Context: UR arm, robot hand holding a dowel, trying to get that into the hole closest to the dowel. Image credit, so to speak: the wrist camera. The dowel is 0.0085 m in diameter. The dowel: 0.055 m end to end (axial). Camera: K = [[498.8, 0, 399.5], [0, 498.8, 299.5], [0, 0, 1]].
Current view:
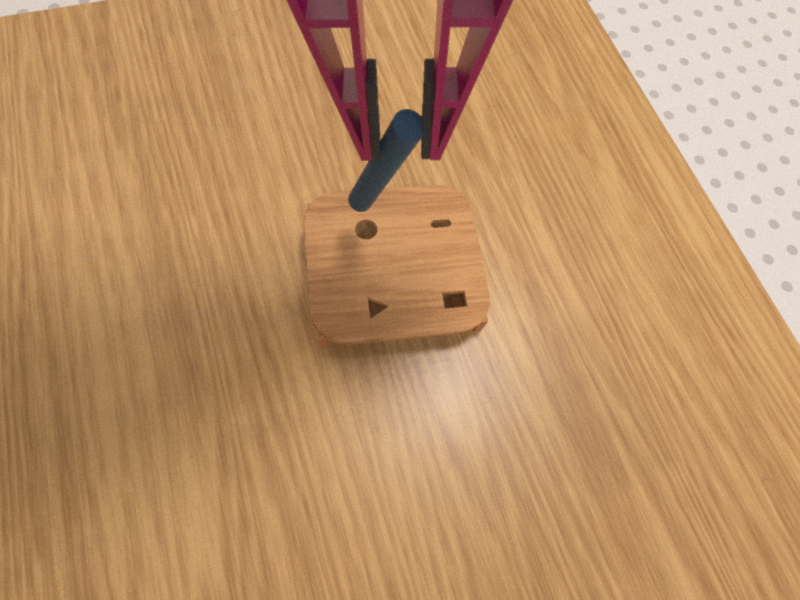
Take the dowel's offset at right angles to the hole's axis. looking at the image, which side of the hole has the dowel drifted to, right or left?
left
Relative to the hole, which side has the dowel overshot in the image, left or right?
Left
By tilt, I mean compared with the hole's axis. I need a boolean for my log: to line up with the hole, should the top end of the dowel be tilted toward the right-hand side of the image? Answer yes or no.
no
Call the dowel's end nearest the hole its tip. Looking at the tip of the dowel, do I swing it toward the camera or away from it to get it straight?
Toward
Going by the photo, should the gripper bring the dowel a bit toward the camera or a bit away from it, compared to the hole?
A bit away from the camera, 1 mm.
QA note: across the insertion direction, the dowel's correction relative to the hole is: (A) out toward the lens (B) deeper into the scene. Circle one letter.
B
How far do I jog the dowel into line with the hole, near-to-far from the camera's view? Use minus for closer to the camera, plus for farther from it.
+1 mm
